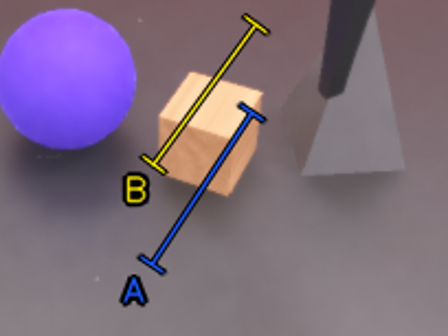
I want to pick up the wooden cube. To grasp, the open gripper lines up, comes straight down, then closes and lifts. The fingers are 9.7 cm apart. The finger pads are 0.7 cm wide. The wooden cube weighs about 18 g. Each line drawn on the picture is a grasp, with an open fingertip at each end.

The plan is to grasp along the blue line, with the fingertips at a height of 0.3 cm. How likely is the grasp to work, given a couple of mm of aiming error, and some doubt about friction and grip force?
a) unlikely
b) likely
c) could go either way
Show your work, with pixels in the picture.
Open fingertips: [151, 264] and [252, 112]
Way in: clear.
The fingers overlap it by 2.8 cm from their tips.
Width at the pads: 3.1 cm
Once gripped, the pads press on it about 5° from head-on.
Weight: about 18 g
Center of mass: [209, 133], 0.6 cm horizontally from the middle of where it's gripped
The pads can hold that.
Answer: b
